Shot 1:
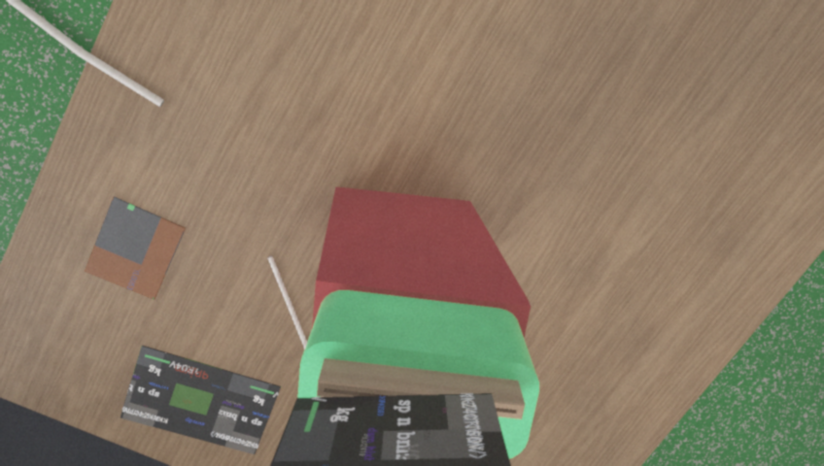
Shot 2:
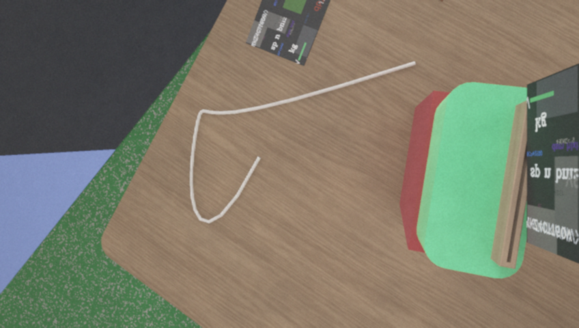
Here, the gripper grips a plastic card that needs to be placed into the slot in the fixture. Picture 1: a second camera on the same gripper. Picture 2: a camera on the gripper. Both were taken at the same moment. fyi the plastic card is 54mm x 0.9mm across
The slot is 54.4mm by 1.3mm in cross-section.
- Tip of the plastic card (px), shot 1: [394, 396]
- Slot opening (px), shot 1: [421, 401]
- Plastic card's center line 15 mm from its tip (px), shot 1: [392, 425]
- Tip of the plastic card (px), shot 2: [527, 163]
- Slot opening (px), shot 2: [521, 184]
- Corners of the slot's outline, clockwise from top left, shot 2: [531, 109], [535, 109], [511, 259], [507, 259]
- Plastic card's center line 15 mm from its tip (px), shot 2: [550, 163]
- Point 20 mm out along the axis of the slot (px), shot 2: [543, 187]
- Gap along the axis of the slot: 0 mm
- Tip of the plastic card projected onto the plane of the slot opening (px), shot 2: [527, 163]
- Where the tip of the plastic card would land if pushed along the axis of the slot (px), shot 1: [394, 395]
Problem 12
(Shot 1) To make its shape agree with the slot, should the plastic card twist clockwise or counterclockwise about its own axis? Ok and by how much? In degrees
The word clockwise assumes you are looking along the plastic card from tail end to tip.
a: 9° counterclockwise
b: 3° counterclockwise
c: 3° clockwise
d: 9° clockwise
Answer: d
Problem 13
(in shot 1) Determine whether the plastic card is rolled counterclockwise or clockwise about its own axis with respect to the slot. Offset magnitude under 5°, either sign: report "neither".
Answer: Counterclockwise
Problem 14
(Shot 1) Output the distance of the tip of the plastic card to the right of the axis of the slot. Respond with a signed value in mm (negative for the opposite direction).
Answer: -7
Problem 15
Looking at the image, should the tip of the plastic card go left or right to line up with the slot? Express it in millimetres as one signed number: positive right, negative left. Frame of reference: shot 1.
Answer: 7
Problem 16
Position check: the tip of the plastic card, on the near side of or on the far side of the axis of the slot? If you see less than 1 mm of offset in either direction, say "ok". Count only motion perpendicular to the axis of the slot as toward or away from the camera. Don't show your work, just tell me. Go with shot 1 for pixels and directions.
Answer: Near side
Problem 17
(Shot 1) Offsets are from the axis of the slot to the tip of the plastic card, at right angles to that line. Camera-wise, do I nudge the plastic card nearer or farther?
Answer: farther
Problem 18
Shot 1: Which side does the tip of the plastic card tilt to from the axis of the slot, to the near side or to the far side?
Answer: Far side
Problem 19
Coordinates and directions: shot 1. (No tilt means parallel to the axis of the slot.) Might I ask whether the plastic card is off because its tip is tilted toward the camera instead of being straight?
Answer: No
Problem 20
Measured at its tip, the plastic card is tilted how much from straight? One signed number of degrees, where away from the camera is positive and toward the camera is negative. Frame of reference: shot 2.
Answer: -6°
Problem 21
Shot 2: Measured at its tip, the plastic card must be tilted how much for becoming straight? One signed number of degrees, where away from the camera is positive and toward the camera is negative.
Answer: +6°
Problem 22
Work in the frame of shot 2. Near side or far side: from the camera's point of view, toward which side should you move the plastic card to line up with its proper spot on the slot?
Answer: Near side
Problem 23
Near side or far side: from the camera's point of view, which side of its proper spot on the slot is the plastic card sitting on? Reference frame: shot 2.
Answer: Far side
